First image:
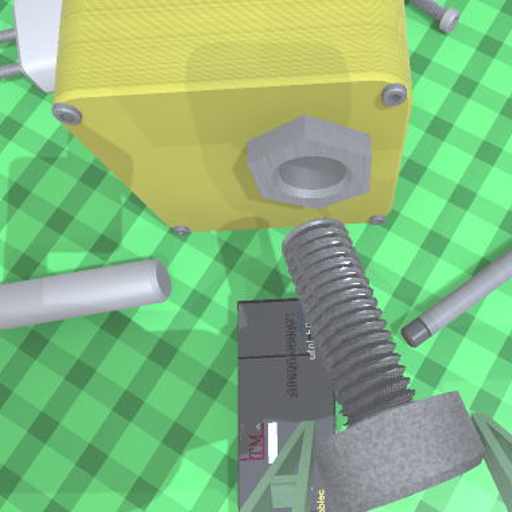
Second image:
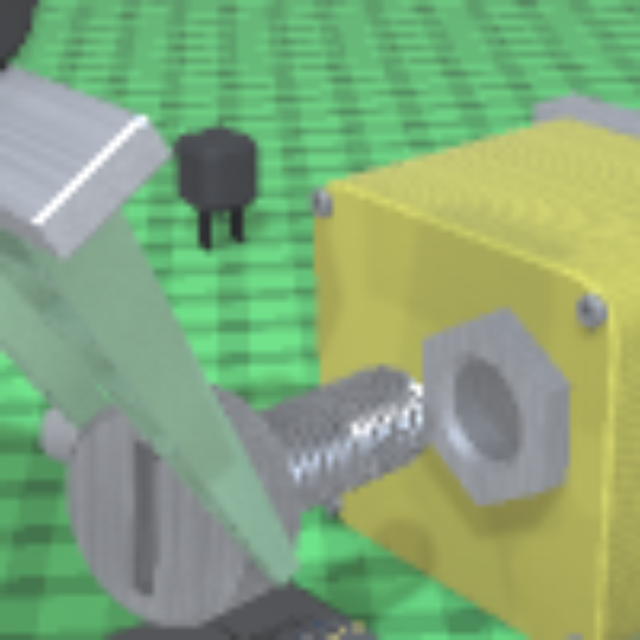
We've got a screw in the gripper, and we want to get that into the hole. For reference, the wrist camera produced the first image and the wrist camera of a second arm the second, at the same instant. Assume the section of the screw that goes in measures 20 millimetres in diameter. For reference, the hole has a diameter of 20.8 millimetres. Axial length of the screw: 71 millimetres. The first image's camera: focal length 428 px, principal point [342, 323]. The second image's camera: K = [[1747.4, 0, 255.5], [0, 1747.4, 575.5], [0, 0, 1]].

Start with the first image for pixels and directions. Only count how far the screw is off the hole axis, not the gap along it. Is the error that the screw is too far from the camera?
No
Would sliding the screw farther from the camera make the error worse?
No
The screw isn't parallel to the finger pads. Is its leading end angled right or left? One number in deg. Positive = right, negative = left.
-17.6
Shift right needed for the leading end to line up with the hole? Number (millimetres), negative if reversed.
0
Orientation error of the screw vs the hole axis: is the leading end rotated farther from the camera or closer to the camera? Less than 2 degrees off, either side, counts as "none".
farther
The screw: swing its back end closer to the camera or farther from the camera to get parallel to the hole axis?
farther
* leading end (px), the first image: [313, 238]
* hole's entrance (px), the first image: [312, 179]
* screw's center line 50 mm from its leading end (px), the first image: [378, 404]
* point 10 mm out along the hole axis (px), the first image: [313, 209]
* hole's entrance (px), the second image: [479, 414]
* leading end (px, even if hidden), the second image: [390, 415]
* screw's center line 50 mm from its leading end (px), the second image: [225, 485]
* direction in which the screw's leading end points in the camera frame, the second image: [0.61, -0.30, 0.73]
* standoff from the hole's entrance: 22 mm
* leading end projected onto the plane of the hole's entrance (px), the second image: [480, 383]
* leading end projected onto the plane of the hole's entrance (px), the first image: [310, 167]
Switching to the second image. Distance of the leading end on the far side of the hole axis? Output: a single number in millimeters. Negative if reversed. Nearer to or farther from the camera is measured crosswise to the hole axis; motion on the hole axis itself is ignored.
-4
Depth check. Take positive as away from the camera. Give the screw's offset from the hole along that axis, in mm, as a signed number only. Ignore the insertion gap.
-4
